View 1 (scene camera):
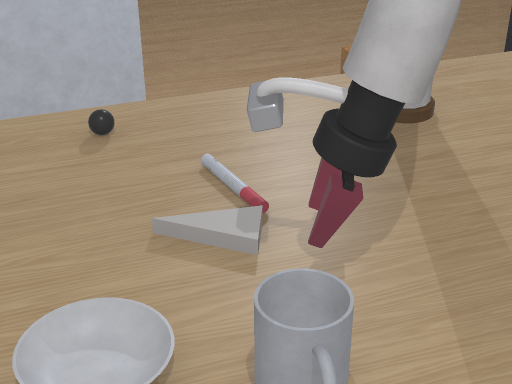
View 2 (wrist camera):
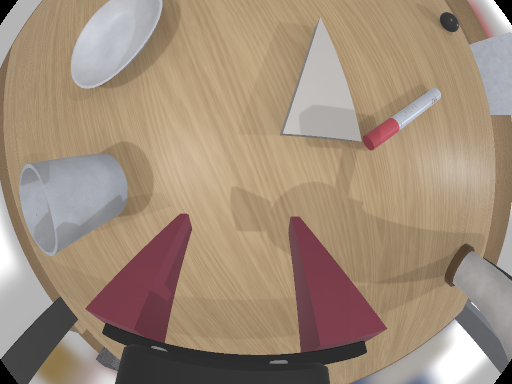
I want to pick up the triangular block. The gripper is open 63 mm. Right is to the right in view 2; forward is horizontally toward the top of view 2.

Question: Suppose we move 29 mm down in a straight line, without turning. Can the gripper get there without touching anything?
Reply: Yes.
